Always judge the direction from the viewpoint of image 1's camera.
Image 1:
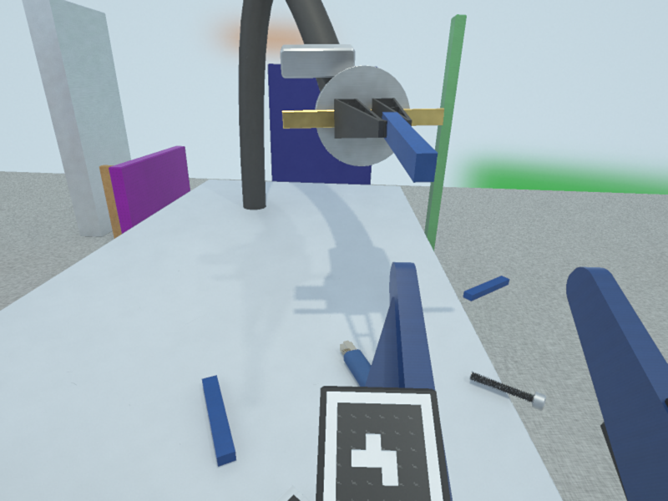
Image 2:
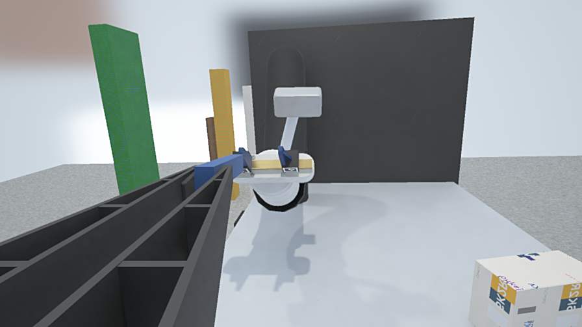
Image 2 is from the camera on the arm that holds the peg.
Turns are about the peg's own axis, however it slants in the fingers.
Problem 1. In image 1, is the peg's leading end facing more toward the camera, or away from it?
toward
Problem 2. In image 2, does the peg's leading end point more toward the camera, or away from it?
away
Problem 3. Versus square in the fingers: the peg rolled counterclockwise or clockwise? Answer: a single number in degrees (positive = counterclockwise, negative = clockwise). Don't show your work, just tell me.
0
